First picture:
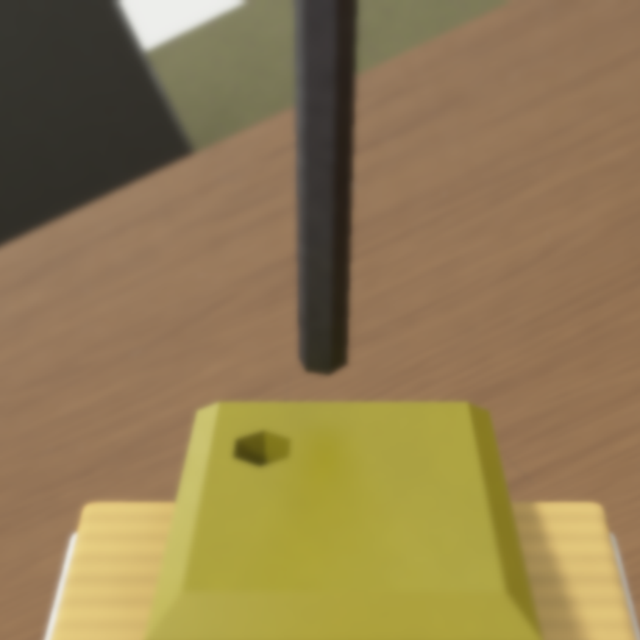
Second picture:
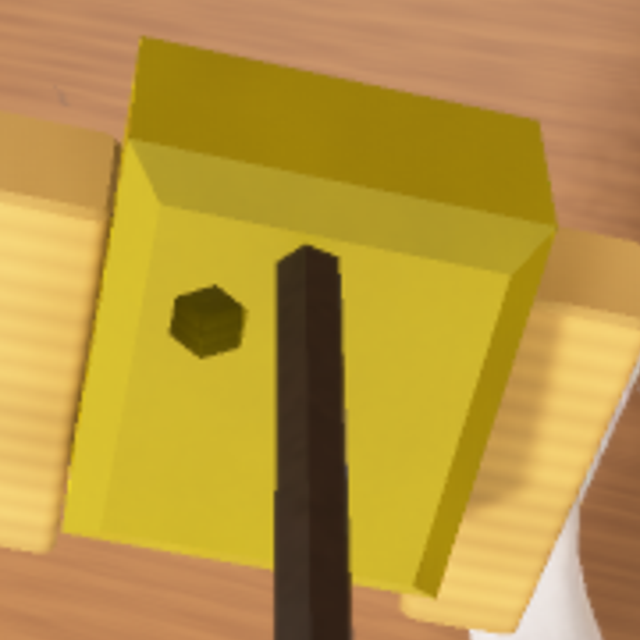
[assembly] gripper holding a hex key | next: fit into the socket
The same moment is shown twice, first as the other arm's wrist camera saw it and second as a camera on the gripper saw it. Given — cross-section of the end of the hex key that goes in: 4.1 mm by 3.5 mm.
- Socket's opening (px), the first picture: (262, 448)
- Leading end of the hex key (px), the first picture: (322, 363)
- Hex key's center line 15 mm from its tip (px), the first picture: (324, 182)
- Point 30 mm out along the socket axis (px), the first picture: (235, 21)
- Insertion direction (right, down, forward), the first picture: [0.00, 0.81, 0.59]
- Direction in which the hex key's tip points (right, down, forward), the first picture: [-0.02, 0.76, 0.65]
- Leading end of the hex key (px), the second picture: (308, 273)
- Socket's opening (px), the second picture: (208, 322)
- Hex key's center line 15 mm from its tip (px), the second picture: (311, 440)
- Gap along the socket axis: 3.8 mm
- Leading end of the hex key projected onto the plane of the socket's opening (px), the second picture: (308, 239)
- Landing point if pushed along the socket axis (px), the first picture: (323, 404)
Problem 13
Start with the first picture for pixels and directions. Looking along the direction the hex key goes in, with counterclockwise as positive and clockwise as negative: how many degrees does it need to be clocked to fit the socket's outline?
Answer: -18°
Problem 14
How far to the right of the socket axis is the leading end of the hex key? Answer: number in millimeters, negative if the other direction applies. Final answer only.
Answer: 5.0
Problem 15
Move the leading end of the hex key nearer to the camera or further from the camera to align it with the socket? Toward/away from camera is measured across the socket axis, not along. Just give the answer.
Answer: Nearer
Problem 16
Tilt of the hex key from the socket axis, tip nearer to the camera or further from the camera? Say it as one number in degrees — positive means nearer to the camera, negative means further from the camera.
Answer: -4
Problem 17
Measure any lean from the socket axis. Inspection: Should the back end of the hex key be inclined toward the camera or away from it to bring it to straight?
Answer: The back end should be inclined 4° away from the camera.
